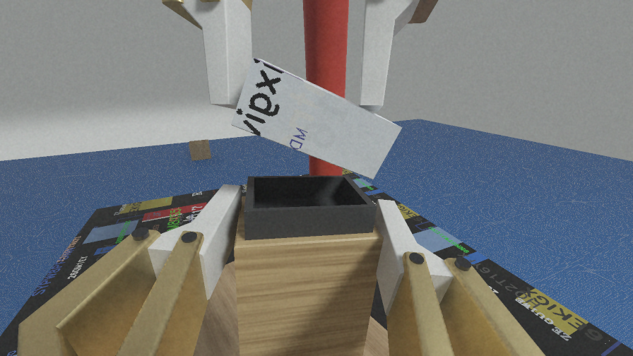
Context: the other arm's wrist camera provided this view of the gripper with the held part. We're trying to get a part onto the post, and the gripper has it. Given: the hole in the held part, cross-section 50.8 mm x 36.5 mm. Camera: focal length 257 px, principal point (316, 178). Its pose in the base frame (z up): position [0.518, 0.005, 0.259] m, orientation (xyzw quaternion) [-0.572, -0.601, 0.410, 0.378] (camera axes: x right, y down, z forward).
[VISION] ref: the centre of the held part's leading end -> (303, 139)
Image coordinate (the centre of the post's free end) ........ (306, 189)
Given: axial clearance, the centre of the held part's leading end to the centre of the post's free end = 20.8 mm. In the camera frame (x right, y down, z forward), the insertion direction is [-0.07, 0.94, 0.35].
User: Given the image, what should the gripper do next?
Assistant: Swing the part's tail end 20 degrees to the left, pivoting on its leading end. Twist it 3 degrees anticlockwise, as seen from its tail end. Shift the part 0.002 m to the right and 0.004 m toward the viewer. Then guide it straight on.

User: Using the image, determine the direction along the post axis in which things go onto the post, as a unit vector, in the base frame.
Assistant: [0.04, -0.08, -1.00]

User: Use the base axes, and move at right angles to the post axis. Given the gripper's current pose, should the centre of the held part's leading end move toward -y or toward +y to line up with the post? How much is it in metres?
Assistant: +y, 0.003 m

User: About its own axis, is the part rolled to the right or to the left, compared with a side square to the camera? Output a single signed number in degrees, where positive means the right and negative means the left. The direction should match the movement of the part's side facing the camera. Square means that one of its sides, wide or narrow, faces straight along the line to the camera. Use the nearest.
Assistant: 11

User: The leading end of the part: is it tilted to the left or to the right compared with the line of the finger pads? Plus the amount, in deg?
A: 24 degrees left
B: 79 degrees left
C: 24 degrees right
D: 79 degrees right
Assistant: A

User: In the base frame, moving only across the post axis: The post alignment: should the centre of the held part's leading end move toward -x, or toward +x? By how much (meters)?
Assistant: +x, 0.003 m

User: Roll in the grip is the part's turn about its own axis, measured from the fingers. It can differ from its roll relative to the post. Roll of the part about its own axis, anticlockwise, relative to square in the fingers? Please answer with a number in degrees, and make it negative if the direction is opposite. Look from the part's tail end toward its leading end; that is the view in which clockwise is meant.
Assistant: 18

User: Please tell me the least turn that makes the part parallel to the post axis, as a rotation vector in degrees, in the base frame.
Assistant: [20, 1, 1]

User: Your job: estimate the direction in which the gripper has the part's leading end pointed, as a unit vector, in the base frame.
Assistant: [0.05, -0.42, -0.91]

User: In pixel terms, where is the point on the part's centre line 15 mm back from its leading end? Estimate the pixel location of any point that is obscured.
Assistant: (318, 104)

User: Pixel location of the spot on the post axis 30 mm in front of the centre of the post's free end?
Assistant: (310, 118)

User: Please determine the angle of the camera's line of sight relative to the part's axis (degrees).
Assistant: 78 degrees

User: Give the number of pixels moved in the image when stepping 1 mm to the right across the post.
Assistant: 2.4

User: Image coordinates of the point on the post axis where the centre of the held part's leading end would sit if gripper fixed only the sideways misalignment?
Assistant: (308, 141)

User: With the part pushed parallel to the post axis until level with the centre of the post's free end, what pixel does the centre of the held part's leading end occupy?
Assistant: (300, 186)

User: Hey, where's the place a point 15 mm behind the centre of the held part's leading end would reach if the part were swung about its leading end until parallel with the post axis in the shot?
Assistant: (304, 101)
